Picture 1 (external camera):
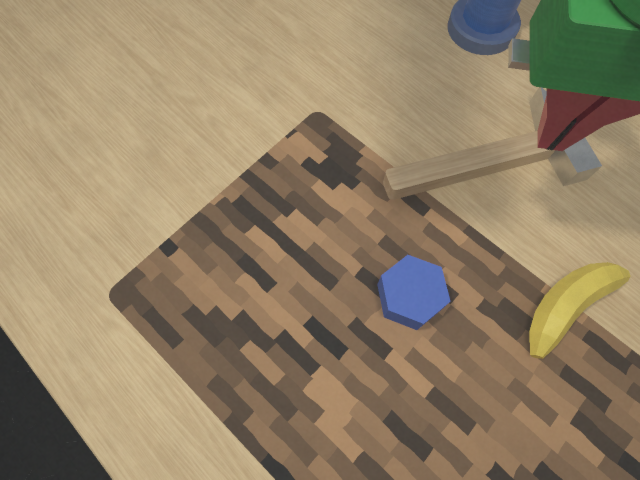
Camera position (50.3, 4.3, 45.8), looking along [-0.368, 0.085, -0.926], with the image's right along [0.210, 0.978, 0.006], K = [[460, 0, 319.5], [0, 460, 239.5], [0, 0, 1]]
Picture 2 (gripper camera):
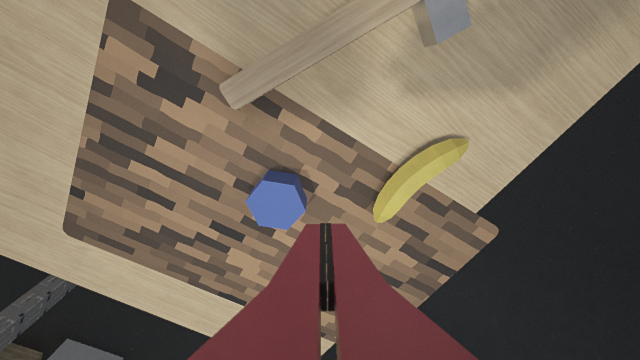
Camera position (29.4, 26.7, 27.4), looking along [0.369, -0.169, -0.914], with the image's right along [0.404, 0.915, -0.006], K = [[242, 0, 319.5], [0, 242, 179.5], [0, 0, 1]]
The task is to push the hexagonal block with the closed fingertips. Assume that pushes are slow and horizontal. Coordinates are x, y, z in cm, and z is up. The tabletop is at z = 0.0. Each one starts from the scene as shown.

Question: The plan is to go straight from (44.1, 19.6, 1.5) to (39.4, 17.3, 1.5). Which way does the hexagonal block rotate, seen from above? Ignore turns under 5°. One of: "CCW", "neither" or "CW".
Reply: CCW

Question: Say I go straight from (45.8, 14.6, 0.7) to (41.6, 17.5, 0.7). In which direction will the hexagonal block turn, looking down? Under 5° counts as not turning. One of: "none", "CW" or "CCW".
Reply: CCW

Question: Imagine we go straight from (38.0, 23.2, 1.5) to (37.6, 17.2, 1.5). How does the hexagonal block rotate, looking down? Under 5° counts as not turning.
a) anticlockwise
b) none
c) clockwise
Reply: a

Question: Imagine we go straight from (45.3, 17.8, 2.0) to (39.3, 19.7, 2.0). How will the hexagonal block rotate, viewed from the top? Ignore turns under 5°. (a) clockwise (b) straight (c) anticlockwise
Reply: c

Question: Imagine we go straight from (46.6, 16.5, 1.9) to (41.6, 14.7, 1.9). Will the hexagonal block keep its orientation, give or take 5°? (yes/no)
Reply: no

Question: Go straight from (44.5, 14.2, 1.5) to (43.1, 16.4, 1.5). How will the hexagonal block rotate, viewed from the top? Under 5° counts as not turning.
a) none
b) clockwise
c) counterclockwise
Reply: c

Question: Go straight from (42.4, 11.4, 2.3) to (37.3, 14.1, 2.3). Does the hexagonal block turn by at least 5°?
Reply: Yes

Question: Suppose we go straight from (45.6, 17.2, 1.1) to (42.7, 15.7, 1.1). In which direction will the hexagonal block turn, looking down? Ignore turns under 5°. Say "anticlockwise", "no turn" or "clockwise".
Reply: clockwise

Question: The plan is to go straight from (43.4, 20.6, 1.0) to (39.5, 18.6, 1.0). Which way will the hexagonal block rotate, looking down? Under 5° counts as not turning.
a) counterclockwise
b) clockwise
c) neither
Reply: a
